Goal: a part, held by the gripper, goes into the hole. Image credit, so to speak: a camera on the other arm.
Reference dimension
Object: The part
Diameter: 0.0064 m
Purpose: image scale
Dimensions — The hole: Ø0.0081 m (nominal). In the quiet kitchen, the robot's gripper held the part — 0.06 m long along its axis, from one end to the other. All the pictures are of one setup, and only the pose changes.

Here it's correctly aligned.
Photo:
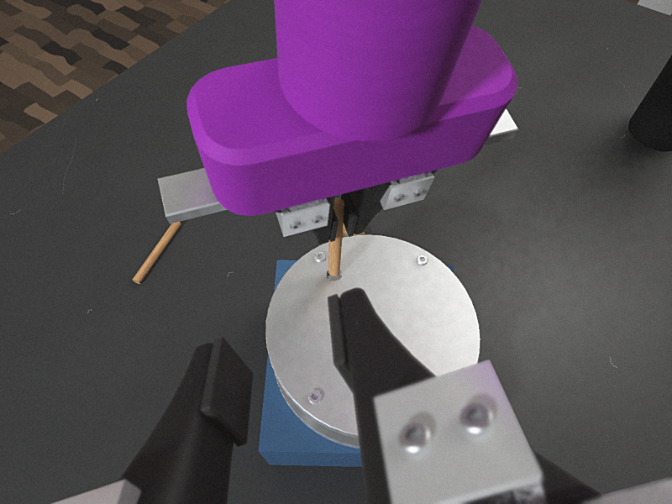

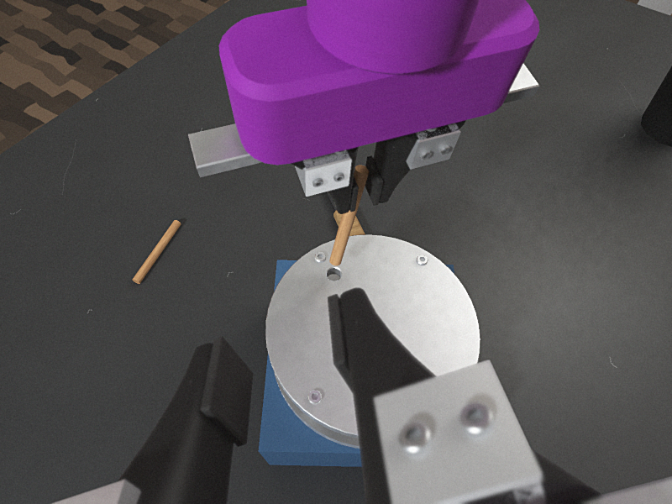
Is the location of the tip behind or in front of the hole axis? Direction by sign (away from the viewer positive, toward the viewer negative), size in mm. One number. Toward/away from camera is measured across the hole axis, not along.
1.7

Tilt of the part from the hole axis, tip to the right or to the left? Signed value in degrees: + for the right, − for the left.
-10

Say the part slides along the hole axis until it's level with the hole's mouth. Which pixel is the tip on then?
(334, 271)

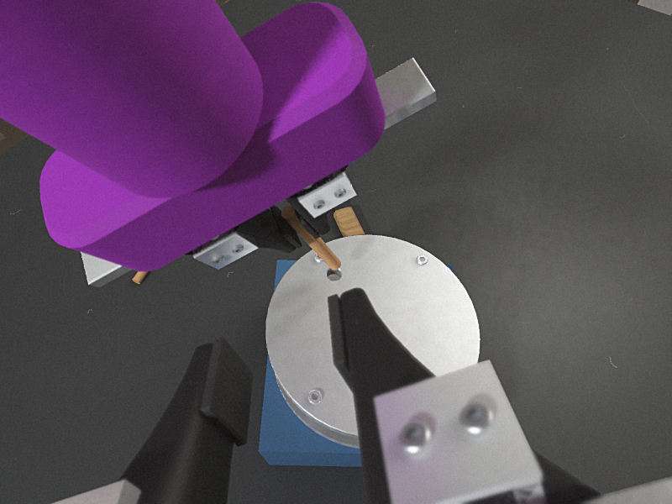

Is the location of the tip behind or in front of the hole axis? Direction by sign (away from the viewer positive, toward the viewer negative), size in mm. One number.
-2.1

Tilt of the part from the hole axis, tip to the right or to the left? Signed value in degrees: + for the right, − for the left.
20

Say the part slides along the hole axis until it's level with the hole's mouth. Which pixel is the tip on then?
(334, 277)
